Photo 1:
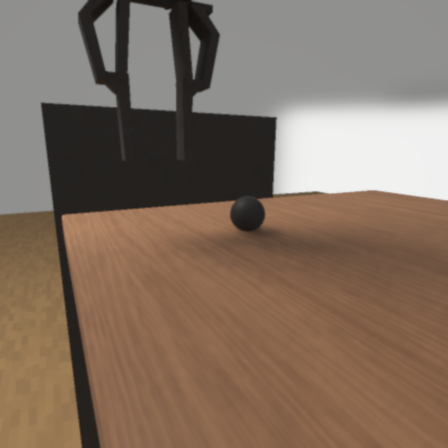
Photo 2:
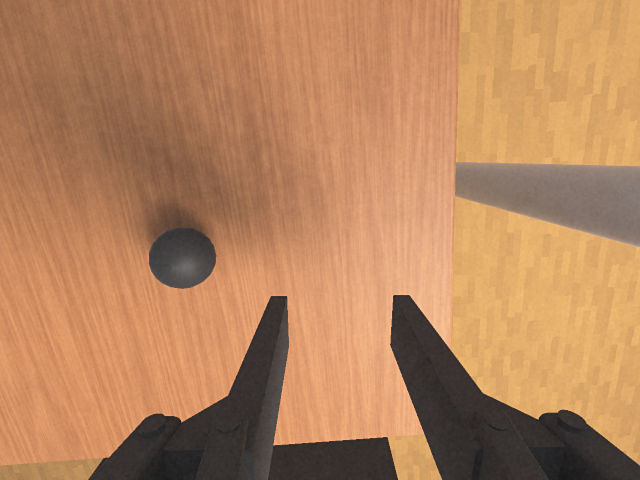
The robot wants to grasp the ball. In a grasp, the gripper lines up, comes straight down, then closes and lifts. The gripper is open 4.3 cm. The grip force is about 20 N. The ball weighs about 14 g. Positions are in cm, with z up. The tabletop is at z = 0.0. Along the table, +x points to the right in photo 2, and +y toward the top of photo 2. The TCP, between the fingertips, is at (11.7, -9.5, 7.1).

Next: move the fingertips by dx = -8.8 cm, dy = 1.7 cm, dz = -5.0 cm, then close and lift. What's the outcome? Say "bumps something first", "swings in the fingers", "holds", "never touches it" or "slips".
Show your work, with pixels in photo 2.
Open fingertips: (138, 247) and (215, 247)
Their height above the table: 2.0 cm
Way in: clear.
The fingers overlap it by 1.5 cm from their tips.
Width at the pads: 3.4 cm
Once gripped, the pads press on it about 10° from head-on.
Weight: about 14 g
Center of mass: (183, 257), 0.6 cm horizontally from the middle of where it's gripped
The pads can hold that.
Answer: holds
